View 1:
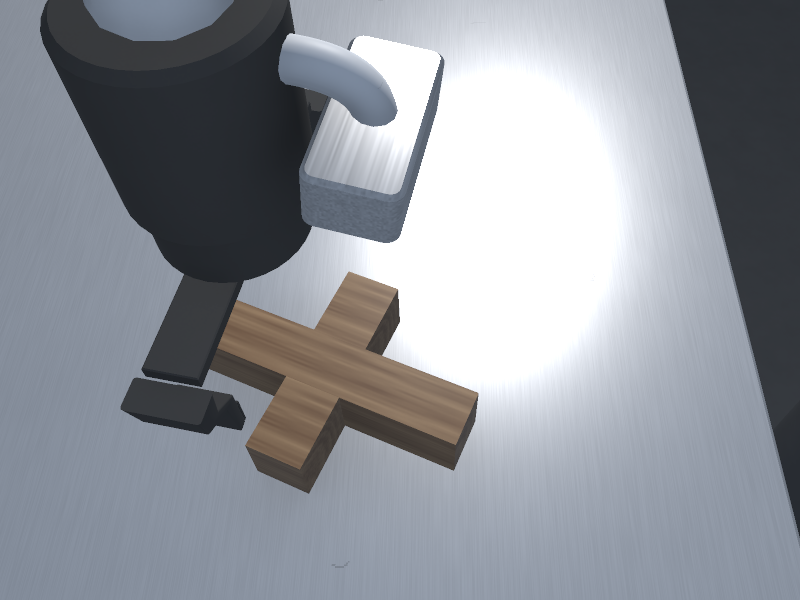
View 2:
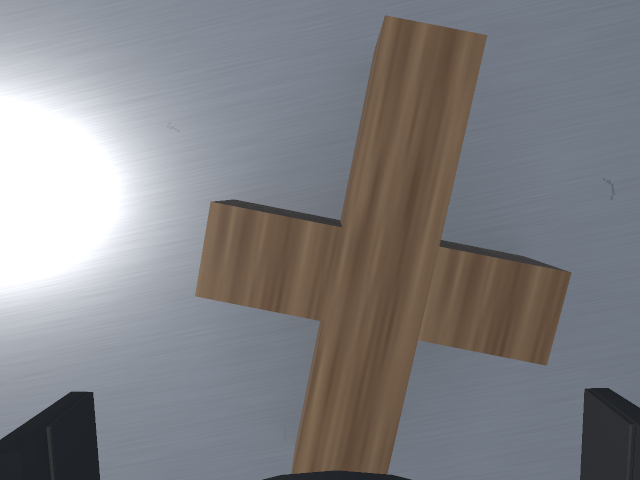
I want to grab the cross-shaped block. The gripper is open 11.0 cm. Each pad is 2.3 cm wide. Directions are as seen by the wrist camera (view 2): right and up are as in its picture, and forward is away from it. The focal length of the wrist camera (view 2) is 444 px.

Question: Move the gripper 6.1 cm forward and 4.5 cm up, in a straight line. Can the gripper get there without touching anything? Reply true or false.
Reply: false
